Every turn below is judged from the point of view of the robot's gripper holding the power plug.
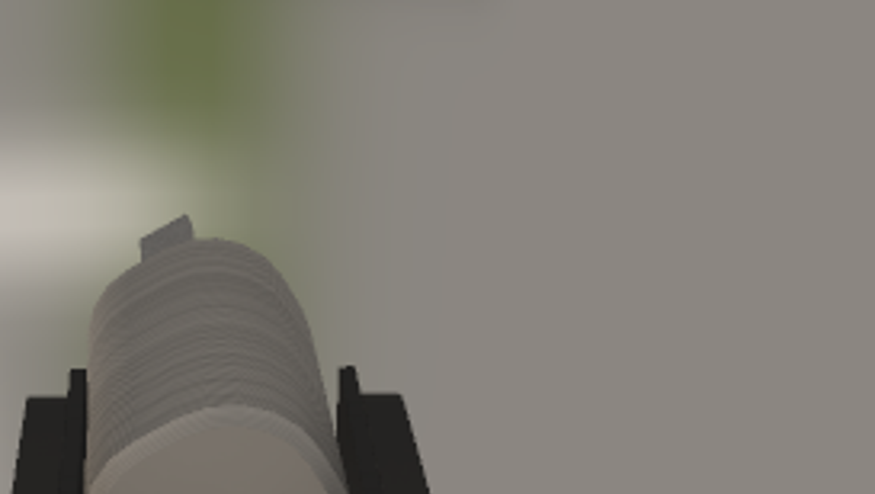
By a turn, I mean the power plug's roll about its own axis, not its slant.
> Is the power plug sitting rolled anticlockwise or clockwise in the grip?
anticlockwise
